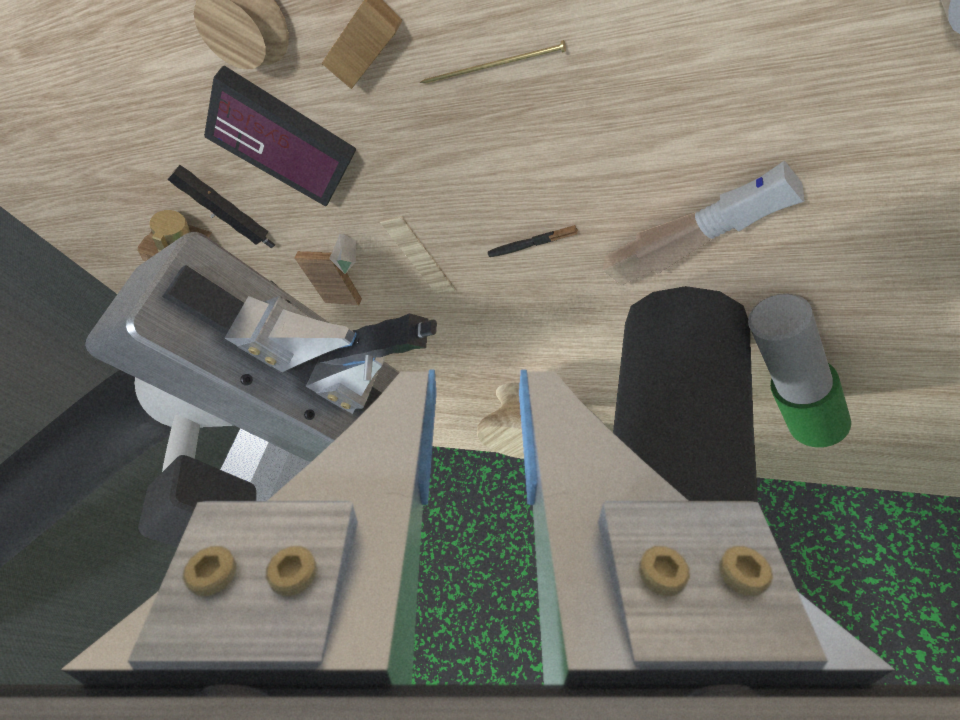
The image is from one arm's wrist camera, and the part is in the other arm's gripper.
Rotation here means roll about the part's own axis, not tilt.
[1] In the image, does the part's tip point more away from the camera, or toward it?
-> toward
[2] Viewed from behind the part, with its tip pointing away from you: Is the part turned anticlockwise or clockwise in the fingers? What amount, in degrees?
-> clockwise, 20 degrees
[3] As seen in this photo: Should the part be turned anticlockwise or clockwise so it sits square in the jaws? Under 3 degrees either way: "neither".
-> clockwise
